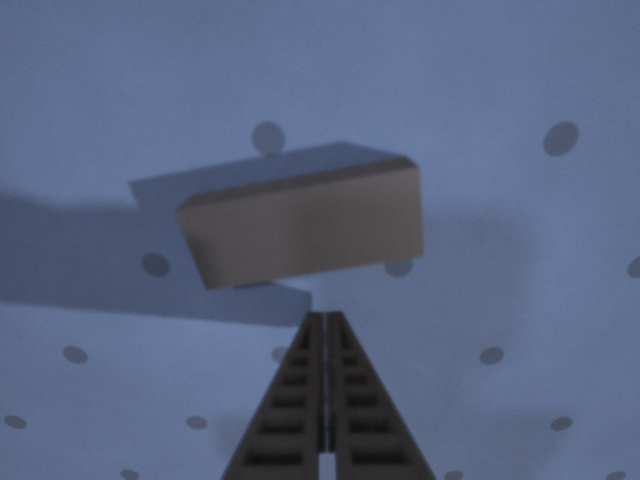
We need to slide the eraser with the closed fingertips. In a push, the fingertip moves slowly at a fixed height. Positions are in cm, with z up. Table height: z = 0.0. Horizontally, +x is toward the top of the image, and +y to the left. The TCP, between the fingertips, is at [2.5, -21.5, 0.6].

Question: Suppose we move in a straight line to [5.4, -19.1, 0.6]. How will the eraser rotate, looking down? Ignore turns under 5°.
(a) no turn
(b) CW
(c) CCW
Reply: b

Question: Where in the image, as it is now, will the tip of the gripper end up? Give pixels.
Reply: [222, 235]

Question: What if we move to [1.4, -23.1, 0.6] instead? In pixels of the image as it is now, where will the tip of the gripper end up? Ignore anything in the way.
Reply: [382, 361]

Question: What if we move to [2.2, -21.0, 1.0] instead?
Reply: [306, 347]

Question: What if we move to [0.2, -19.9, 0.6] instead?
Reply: [273, 390]
